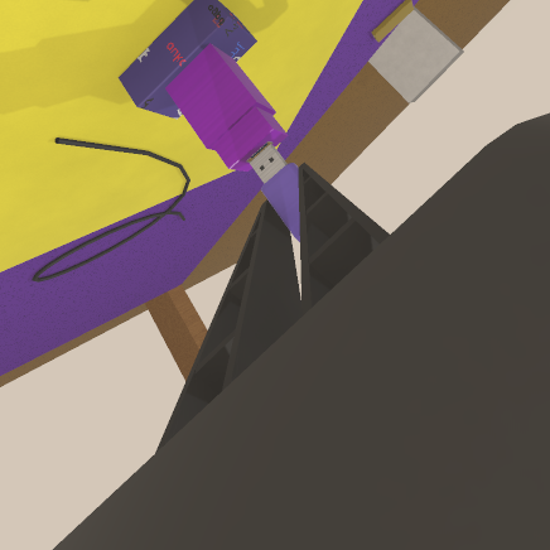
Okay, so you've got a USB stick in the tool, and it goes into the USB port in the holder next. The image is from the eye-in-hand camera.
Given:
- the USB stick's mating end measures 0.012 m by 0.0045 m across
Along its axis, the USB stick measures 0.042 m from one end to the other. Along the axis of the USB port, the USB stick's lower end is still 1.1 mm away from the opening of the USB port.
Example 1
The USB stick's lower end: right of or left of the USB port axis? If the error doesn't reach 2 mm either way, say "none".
none
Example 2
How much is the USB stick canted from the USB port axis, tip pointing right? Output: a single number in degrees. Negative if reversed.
0
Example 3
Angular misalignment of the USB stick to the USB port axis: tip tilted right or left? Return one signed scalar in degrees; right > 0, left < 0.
0
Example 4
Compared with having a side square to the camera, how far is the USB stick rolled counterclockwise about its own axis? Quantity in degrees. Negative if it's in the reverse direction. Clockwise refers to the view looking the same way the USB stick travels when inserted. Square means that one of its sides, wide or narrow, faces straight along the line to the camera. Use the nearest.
+15
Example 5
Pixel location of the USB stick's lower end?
[261, 154]
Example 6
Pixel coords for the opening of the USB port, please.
[259, 152]
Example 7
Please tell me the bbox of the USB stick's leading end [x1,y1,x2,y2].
[248, 144, 273, 163]
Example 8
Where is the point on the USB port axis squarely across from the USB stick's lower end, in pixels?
[261, 154]
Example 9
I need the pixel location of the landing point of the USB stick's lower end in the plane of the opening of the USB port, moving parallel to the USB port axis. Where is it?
[259, 152]
